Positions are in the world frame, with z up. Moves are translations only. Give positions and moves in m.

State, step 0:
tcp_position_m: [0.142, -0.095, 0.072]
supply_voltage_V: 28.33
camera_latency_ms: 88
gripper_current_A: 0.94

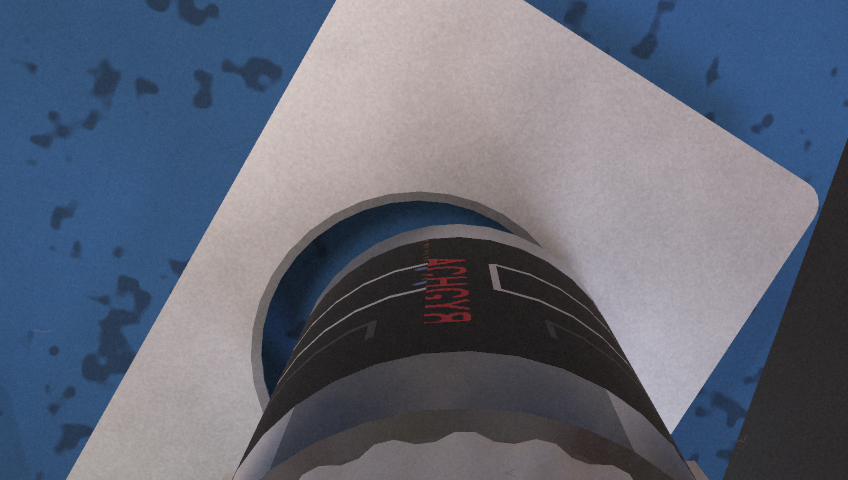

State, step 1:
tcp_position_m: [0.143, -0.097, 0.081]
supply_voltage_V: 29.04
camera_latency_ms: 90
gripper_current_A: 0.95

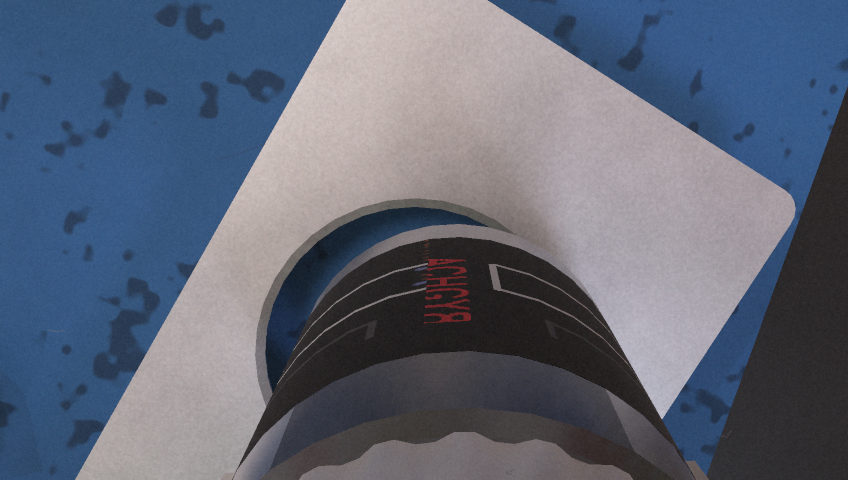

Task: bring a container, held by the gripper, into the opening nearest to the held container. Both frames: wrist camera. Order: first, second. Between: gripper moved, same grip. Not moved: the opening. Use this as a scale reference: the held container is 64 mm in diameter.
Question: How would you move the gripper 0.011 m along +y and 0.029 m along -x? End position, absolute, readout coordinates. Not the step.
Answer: [0.114, -0.086, 0.081]
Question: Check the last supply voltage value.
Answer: 29.04 V
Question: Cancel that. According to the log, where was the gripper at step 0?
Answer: [0.142, -0.095, 0.072]
